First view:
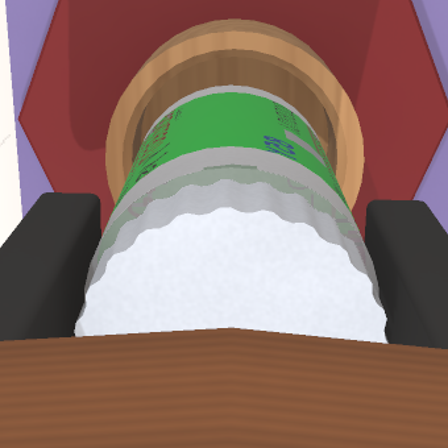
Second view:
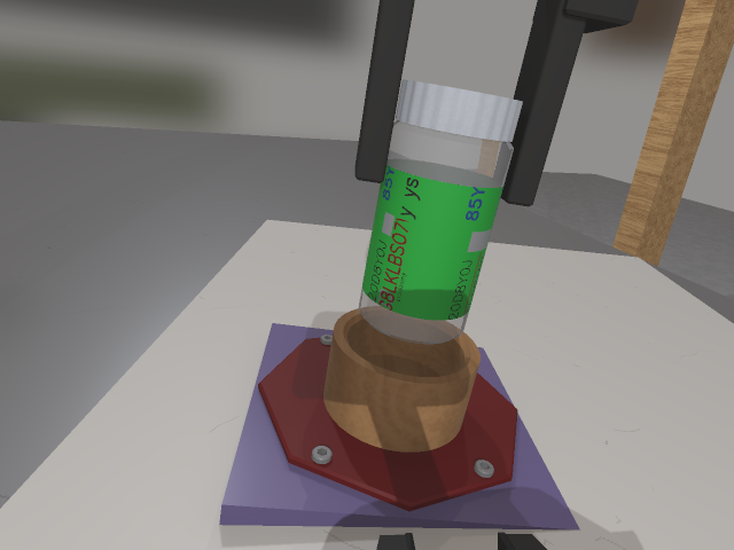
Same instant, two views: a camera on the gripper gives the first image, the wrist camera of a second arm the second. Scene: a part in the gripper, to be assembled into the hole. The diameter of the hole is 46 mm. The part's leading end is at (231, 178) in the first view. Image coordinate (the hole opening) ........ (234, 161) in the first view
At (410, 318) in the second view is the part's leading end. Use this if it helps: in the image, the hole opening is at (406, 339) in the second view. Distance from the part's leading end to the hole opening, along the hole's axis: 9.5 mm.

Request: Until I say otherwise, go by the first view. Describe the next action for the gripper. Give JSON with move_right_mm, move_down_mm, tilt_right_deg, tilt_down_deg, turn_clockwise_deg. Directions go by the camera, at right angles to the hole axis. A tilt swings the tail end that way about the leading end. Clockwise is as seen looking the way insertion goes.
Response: {"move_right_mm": 0.7, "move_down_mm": -1.1, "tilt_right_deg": 0, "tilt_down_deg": 0, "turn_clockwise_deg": 0}

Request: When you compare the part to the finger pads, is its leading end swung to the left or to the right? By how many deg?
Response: Left, 1 degree
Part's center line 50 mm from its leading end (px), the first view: (231, 263)
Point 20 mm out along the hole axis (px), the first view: (234, 186)
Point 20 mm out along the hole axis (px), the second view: (417, 292)
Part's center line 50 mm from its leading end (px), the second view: (439, 189)
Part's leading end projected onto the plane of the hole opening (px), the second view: (405, 340)
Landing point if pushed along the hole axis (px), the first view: (231, 166)

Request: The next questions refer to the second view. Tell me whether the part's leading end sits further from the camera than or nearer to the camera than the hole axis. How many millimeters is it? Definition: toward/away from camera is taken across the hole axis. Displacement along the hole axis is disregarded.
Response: Nearer, 1.3 mm
